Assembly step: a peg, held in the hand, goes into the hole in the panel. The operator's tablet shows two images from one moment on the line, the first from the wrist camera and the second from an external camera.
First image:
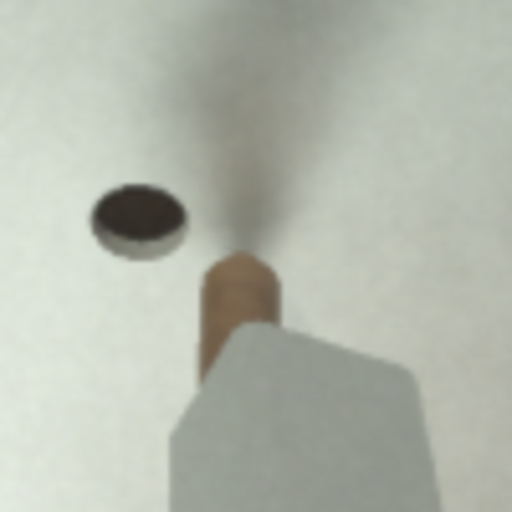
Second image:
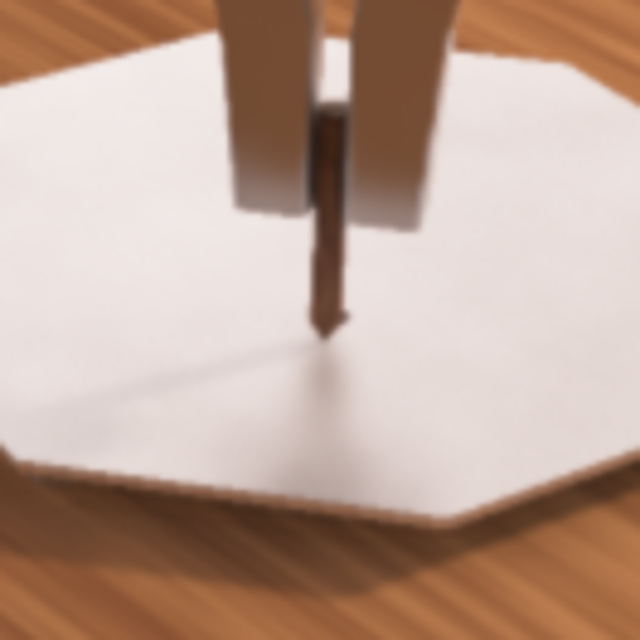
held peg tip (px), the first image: (241,256)
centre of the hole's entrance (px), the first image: (139,222)
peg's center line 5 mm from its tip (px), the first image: (240,315)
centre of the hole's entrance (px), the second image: (330,316)
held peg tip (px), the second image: (324,339)
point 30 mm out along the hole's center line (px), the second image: (340,106)
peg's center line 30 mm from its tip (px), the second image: (334,127)
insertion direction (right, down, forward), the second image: [-0.02, 0.83, 0.55]
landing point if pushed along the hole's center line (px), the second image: (324,340)
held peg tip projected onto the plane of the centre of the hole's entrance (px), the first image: (241,254)
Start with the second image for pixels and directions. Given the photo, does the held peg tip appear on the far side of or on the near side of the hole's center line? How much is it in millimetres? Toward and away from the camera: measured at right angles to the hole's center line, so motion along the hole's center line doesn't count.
near side, 6.0 mm
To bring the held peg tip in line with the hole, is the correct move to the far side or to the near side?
far side
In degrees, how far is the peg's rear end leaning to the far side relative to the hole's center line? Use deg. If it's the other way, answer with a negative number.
-0.3
